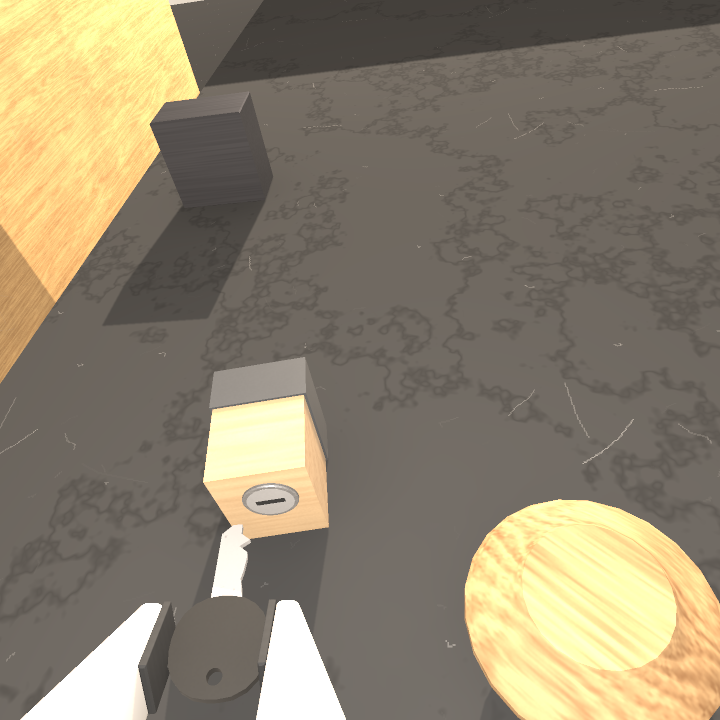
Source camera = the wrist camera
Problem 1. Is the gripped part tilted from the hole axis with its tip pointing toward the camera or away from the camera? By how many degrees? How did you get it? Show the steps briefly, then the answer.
Tip at (238, 526)
30 mm back along its center line: (222, 629)
If it were straight, that would be at (231, 630)
The difference has a component of 1.3 px toward the camera
At about 1.39 px/mm, that's 1.3 / 1.39 = 0.9 mm
Its back end leans asin(0.9 / 30) = 2° that way, so its tip points away from the camera
=> away, 2 deg

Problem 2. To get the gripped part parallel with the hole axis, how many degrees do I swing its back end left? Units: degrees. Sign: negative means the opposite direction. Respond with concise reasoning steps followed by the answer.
Tip at (238, 526)
30 mm back along its center line: (222, 629)
If it were straight, that would be at (231, 630)
The difference has a component of 8.3 px left
At about 3.9 px/mm, that's 8.3 / 3.9 = 2.1 mm
Its back end leans asin(2.1 / 30) = 4° that way, so its tip points right
=> -4

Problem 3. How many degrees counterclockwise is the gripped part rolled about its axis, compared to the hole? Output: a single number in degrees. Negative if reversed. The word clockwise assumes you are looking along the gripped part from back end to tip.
-8

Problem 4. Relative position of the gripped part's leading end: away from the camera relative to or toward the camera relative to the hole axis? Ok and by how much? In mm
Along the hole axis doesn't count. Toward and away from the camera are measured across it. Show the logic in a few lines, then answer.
Tip at (238, 526), hole at (270, 501)
Gap along the axis ≈ 6.4 mm
Pushed straight in, it lands at (240, 507)
Its miss has a component of 5.7 px away from the camera
Scale that way ≈ 1.7 px/mm
Offset = 5.7 / 1.7 = 3.4 mm
=> away, 3.4 mm

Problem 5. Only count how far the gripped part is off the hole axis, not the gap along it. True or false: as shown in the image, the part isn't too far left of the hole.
False

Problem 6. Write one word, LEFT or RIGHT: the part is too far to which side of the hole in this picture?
LEFT

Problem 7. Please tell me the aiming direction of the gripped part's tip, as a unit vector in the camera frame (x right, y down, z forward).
[-0.02, -0.69, 0.73]
